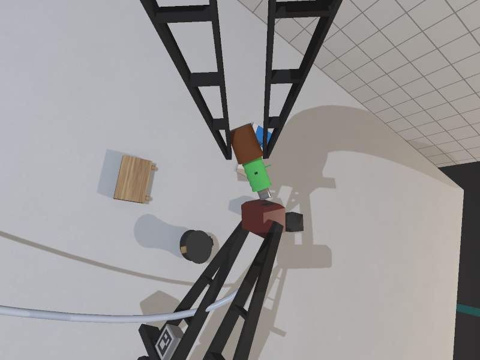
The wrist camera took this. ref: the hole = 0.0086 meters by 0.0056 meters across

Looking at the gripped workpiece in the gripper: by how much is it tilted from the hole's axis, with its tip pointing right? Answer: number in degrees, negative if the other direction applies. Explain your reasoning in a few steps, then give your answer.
Tip at (265, 197)
30 mm back along its center line: (249, 155)
If it were straight, that would be at (264, 151)
The difference has a component of 15.1 px left
At about 1.59 px/mm, that's 15.1 / 1.59 = 9.5 mm
Its tail end leans asin(9.5 / 30) = 18° that way, so its tip points right
Answer: 18
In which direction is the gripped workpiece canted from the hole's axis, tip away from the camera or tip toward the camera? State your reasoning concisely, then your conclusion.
If it were straight, the gripped workpiece would be seen about 77° from end-on
It's seen about 69° from end-on
Its tail end leans 77 - 69 = 8° toward the camera, so its tip points away from the camera
Answer: Away
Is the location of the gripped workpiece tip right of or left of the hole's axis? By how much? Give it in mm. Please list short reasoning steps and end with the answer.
Tip at (265, 197), hole at (267, 204)
Gap along the axis ≈ 3.8 mm
Pushed straight in, it lands at (265, 203)
Its miss has a component of 1.7 px left
Scale that way ≈ 1.54 px/mm
Offset = 1.7 / 1.54 = 1.1 mm
Answer: Left, 1.1 mm
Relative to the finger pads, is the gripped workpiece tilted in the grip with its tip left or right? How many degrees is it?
Right, 19°
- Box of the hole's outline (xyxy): [261, 202, 273, 205]
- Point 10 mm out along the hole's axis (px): (267, 188)
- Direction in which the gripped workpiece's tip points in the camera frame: [0.36, 0.90, 0.27]
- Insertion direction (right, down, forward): [0.03, 0.99, 0.17]
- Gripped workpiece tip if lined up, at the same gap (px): (267, 198)
